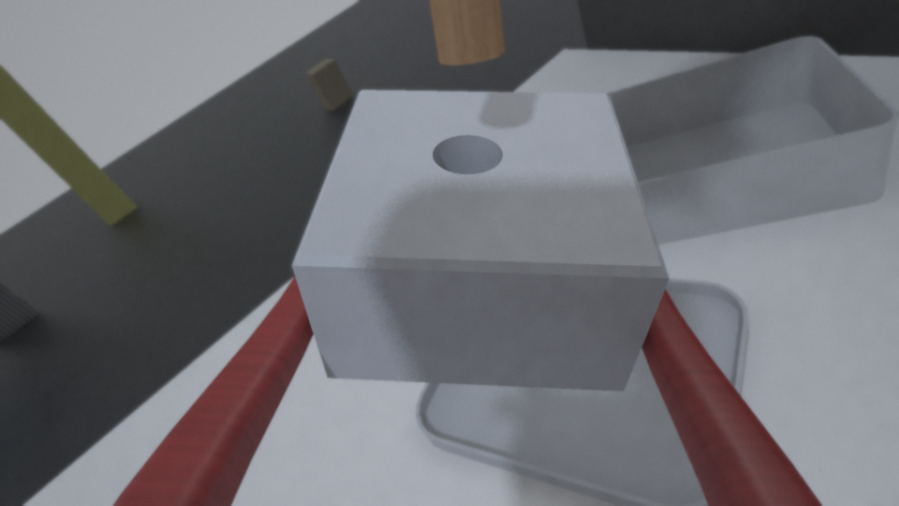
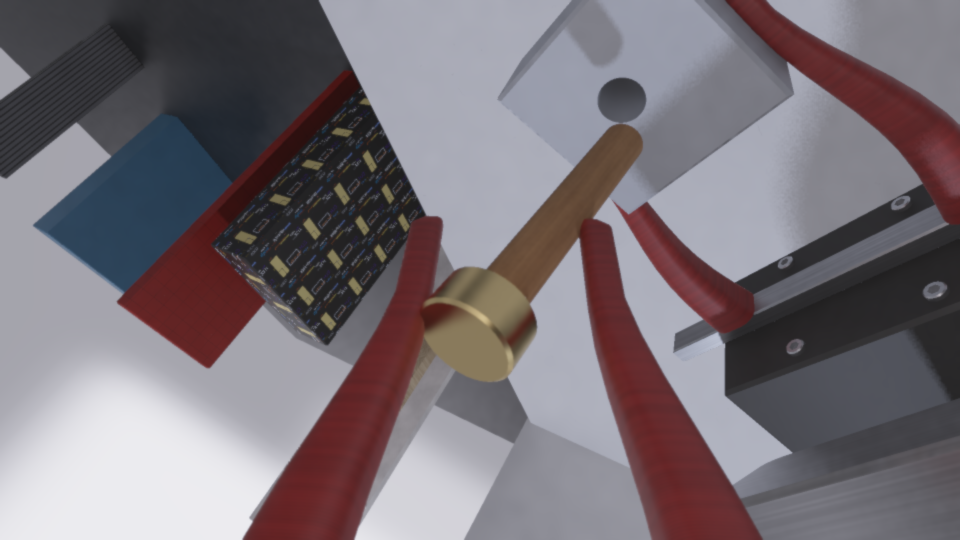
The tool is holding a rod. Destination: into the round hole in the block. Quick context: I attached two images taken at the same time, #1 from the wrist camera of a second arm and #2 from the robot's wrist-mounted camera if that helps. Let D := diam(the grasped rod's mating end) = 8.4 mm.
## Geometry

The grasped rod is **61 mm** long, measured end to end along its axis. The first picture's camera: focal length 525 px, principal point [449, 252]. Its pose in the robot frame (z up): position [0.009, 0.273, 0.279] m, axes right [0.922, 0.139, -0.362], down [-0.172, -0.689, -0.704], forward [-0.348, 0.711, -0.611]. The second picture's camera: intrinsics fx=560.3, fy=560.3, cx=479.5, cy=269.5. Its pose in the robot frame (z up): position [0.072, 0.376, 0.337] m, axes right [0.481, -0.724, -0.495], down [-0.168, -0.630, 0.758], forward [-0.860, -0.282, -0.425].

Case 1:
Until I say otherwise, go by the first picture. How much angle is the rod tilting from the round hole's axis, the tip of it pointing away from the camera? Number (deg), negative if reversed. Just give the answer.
-11.4
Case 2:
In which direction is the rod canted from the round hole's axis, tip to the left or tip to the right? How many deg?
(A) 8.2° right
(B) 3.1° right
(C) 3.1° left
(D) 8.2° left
A
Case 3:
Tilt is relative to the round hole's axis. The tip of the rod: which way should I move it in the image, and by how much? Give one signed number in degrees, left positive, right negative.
8.2°
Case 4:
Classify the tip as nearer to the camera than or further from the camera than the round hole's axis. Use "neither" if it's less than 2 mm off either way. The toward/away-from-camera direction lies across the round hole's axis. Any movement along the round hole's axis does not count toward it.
nearer
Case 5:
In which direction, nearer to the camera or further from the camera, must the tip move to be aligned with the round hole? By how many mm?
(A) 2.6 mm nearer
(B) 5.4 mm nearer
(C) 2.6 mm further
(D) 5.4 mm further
C
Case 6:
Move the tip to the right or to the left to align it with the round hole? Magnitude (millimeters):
left, 0.4 mm
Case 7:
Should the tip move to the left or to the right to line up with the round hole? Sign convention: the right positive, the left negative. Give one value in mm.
-0.4
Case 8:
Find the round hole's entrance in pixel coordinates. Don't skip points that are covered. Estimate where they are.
[467, 153]
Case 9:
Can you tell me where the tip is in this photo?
[471, 55]
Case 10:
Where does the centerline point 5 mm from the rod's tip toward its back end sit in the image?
[466, 13]
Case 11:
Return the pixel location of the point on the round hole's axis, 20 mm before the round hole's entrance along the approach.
[469, 19]
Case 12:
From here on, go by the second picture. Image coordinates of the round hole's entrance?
[621, 100]
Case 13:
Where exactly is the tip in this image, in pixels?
[622, 143]
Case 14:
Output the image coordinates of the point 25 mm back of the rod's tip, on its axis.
[572, 206]
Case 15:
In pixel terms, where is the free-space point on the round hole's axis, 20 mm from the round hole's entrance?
[609, 144]
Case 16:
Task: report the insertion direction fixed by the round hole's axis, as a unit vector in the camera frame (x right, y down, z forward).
[0.29, -0.65, 0.70]
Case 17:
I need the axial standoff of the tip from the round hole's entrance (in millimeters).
16.5 mm
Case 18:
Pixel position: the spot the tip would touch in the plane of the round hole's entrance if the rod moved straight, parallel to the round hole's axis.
[631, 107]
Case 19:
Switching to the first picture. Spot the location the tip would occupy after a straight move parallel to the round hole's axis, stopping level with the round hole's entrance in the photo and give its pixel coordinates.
[469, 163]
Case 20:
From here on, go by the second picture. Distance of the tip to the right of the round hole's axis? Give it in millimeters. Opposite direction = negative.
2.4
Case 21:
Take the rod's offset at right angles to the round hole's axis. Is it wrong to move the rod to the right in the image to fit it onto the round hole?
Yes
